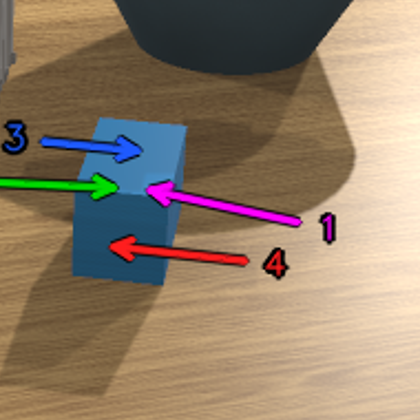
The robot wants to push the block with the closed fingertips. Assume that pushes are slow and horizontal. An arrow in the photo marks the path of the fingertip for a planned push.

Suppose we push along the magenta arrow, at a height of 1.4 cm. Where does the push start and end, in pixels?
From [297, 222] to [151, 190]

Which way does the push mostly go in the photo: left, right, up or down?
left

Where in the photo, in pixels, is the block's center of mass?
[130, 198]

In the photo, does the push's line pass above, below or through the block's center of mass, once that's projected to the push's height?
Above it

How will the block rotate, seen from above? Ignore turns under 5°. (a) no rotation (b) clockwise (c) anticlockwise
c
